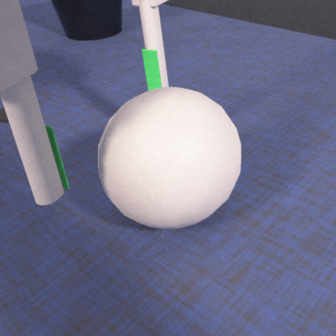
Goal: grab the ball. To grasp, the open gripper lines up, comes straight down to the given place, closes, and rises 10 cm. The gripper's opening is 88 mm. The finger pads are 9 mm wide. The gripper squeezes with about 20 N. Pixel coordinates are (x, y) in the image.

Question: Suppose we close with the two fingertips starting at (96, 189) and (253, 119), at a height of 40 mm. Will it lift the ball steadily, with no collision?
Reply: Yes.
